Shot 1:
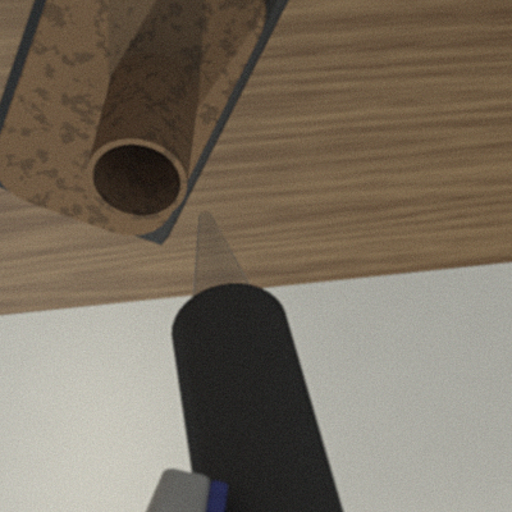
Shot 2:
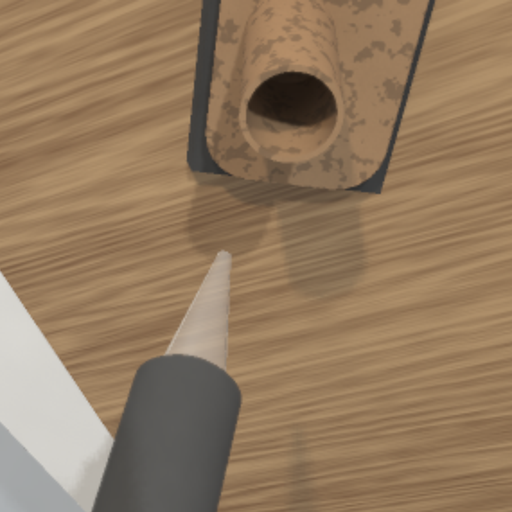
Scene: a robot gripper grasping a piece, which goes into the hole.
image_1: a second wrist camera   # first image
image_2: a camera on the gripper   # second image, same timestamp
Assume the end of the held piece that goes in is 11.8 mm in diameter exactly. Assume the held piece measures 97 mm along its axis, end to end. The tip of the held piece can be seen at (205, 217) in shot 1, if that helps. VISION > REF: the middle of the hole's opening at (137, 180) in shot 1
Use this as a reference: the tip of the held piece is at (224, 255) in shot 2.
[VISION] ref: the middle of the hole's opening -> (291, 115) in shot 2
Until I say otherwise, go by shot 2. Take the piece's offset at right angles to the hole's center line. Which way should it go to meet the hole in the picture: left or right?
Right
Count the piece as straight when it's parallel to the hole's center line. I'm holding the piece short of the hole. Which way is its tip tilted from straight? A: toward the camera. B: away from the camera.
A
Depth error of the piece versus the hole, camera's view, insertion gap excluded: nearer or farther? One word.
farther
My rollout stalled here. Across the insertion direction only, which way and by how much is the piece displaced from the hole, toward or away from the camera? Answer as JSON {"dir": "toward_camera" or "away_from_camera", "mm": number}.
{"dir": "away_from_camera", "mm": 14}
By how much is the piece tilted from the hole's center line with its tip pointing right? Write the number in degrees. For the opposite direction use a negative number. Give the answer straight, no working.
9
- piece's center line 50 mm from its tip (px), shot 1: (248, 414)
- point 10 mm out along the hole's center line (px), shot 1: (131, 211)
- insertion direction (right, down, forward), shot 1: [-0.07, -0.68, 0.73]
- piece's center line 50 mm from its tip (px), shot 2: (161, 488)
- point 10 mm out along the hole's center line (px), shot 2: (292, 143)
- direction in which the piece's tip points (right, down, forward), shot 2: [0.20, -0.79, 0.57]
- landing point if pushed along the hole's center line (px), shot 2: (229, 182)
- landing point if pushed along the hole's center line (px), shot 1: (213, 140)
